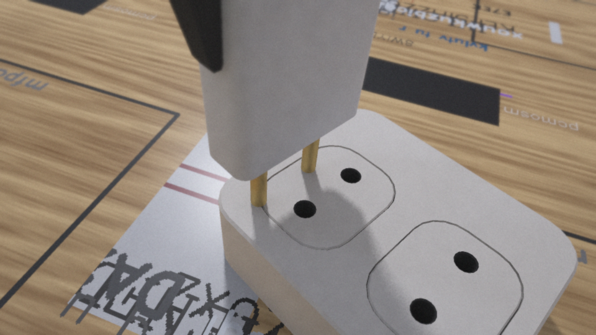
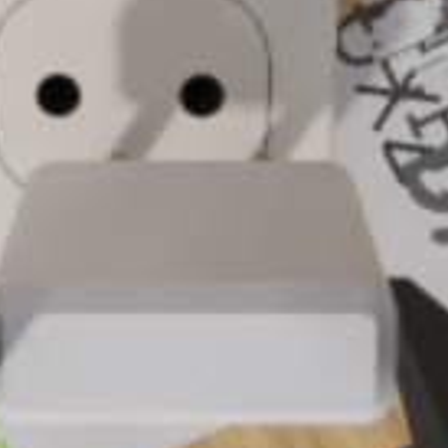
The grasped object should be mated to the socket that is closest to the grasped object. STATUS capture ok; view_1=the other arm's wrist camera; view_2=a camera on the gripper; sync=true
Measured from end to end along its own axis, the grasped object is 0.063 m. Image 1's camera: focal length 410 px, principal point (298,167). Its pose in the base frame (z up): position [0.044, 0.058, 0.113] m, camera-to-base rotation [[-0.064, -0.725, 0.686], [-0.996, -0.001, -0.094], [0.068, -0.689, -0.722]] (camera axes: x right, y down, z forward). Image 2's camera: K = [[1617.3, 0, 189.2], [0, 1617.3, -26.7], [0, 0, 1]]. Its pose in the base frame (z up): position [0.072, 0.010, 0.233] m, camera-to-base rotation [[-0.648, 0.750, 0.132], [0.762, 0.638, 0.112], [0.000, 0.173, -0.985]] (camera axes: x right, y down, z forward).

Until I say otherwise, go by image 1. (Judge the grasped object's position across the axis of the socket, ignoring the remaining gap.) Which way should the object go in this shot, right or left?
It should go right.
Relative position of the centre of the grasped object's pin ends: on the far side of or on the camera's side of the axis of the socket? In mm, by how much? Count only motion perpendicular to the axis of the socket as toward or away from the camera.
0.3 mm to the far side
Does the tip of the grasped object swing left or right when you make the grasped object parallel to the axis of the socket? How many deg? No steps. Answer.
0 degrees
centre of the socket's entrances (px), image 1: (328,191)
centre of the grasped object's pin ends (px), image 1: (284,184)
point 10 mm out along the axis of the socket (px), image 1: (333,167)
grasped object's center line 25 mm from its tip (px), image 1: (289,115)
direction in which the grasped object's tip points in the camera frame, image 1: [-0.07, 0.69, 0.72]
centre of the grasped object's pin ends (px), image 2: (189,168)
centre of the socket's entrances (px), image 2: (130,95)
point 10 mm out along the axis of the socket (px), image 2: (127,115)
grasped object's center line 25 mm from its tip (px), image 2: (189,230)
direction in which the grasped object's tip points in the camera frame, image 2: [0.00, -0.17, 0.98]
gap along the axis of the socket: 0.2 mm
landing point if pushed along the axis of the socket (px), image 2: (189,168)
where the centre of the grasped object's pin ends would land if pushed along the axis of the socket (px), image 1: (284,185)
